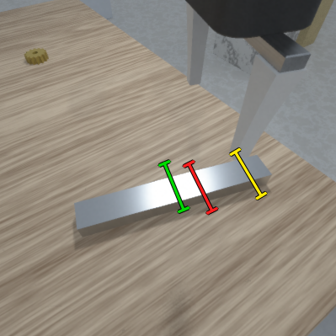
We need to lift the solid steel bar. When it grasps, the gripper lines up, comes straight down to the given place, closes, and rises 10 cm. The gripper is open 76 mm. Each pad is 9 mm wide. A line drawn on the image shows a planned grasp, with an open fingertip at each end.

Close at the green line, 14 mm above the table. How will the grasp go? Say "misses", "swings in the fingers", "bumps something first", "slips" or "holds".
holds
